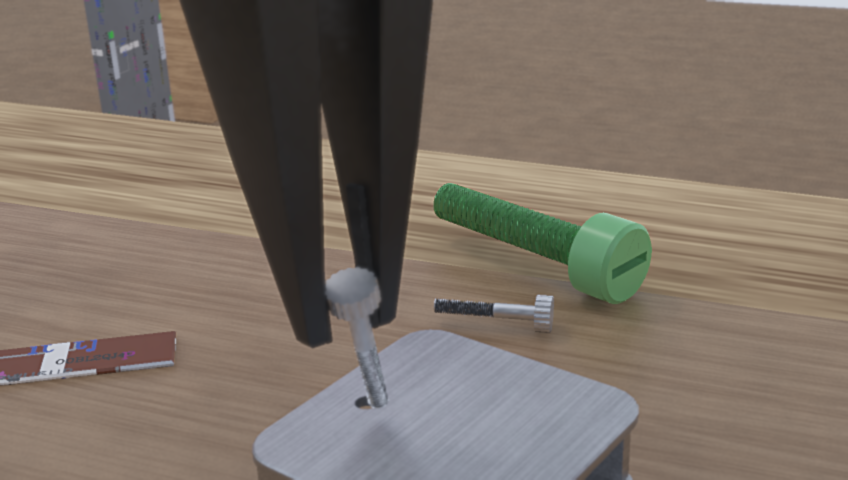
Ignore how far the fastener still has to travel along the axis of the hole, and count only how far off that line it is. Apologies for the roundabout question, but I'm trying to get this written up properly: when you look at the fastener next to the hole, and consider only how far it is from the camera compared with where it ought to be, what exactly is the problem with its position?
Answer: It's too close to the camera

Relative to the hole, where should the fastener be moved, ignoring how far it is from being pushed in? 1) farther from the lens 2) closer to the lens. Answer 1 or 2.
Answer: 1

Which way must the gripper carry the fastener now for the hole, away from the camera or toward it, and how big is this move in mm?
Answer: Away from the camera, 5.3 mm.

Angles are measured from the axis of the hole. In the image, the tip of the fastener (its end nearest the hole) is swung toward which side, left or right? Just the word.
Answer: right

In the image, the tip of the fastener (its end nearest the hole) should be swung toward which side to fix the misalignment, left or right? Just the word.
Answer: left

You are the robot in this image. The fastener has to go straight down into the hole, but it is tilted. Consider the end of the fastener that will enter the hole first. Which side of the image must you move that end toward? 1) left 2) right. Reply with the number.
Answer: 1

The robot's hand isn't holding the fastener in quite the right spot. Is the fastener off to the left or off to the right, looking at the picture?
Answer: It's off to the right.

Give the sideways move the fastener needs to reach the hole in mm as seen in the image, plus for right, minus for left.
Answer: -2.4 mm

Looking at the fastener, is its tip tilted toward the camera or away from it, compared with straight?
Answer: away

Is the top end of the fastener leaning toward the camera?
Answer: Yes
